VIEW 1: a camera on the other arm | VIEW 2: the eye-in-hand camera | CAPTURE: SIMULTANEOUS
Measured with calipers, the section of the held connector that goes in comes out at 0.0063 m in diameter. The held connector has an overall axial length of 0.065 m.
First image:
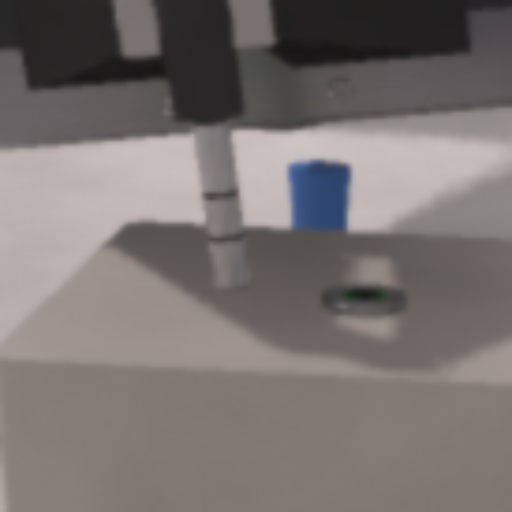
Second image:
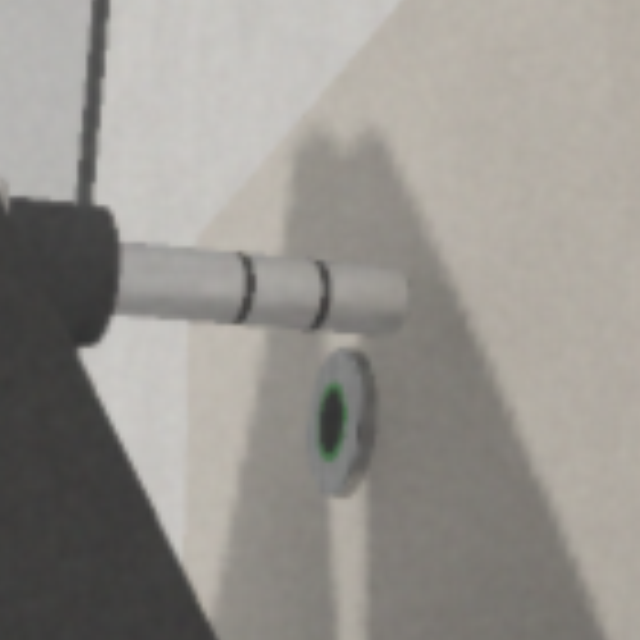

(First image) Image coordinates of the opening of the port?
(364, 294)
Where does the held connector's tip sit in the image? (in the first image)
(234, 288)
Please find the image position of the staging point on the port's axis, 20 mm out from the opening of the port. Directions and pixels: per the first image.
(364, 185)
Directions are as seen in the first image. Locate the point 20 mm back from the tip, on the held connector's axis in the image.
(218, 175)
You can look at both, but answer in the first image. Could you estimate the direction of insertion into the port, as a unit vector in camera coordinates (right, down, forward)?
[-0.04, 0.93, 0.38]
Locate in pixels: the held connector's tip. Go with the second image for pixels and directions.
(400, 302)
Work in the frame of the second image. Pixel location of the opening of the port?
(331, 422)
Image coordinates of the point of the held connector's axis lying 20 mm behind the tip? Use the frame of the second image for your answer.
(203, 285)
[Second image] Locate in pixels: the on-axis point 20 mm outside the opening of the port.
(147, 407)
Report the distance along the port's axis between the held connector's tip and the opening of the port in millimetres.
1.8 mm
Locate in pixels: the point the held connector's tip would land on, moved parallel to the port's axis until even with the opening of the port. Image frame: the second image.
(417, 304)
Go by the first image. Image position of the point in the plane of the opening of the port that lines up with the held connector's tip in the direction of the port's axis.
(234, 298)
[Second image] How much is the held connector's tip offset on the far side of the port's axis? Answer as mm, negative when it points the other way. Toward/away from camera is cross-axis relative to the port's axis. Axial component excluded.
-19.5
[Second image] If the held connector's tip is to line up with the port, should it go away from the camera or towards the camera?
away
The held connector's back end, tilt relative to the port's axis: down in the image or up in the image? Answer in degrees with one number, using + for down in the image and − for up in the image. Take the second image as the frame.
1
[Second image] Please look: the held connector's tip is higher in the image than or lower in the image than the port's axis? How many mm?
12.1 mm higher
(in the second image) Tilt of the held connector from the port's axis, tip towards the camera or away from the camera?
away
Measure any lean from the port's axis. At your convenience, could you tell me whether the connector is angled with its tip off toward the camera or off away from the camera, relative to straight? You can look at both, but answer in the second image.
Away
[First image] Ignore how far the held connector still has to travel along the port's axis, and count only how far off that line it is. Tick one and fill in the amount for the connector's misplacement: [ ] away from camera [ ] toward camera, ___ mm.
Toward camera, 2.6 mm
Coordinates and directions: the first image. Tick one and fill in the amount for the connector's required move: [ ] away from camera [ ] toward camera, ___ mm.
Away from camera, 2.6 mm
